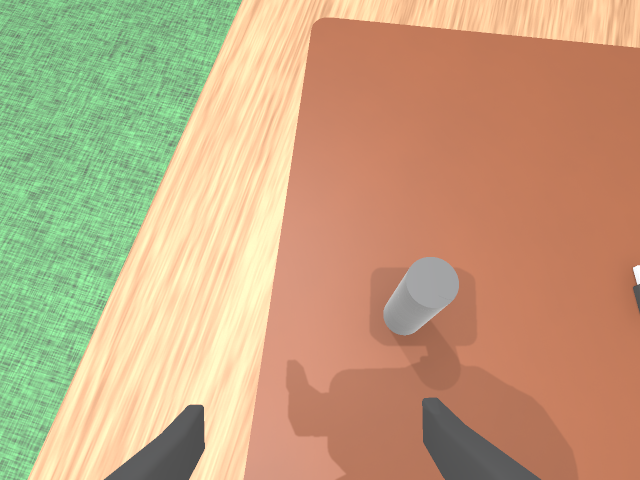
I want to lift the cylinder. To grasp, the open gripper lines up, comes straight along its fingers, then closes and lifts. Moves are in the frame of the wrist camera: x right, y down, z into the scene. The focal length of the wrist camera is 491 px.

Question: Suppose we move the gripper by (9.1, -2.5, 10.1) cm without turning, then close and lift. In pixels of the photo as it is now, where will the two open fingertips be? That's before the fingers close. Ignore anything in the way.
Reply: (427, 304) and (557, 301)

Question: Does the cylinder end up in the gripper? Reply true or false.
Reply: false
